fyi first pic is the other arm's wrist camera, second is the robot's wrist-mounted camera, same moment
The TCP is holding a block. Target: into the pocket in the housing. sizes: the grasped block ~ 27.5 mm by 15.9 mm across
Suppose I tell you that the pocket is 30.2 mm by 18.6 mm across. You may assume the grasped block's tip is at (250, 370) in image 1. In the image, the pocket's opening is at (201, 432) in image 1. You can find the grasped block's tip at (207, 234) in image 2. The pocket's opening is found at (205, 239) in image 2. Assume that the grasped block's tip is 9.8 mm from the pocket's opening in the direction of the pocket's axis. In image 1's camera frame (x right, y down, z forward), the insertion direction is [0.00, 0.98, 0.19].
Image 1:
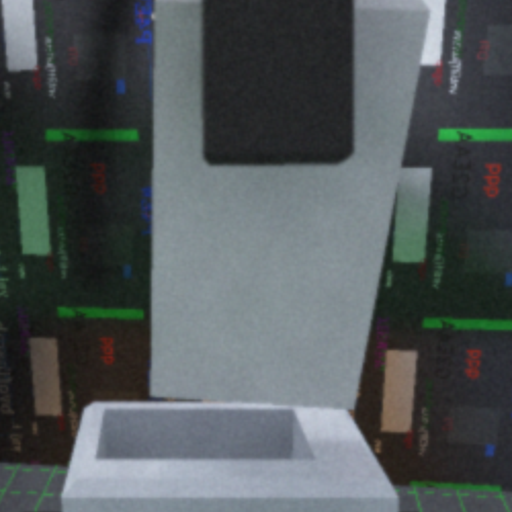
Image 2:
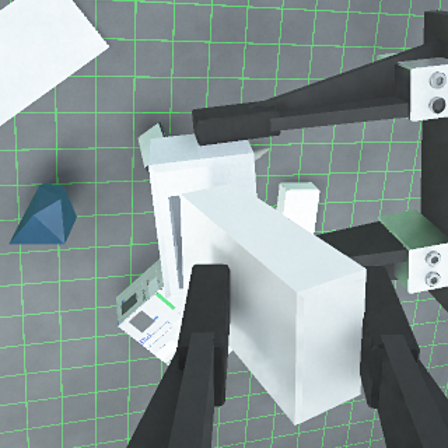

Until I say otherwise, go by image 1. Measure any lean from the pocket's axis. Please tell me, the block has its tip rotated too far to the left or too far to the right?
Too far to the left.
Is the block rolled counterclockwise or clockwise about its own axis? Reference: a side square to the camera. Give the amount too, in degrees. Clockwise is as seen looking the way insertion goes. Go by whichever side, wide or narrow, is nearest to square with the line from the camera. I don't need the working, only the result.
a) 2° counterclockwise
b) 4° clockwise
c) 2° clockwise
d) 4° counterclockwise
d
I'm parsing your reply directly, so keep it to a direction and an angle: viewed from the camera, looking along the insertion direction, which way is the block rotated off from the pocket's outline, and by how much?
clockwise 4°
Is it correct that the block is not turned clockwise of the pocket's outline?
No
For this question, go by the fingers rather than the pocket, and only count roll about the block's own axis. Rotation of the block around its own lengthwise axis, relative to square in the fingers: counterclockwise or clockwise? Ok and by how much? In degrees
1° counterclockwise
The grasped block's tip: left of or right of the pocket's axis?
right
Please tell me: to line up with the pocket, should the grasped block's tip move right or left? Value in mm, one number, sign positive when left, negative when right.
7
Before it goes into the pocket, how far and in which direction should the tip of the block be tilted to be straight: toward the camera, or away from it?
21° toward the camera
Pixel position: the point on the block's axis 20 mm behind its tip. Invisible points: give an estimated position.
(261, 253)
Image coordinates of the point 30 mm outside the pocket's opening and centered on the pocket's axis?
(203, 232)
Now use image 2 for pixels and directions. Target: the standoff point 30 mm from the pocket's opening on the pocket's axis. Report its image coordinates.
(214, 301)
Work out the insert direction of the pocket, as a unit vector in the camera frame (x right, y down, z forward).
[-0.15, -0.26, 0.95]
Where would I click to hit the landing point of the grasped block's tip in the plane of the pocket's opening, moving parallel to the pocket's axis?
(205, 218)
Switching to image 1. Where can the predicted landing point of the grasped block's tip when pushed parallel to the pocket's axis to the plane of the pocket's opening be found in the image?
(248, 433)
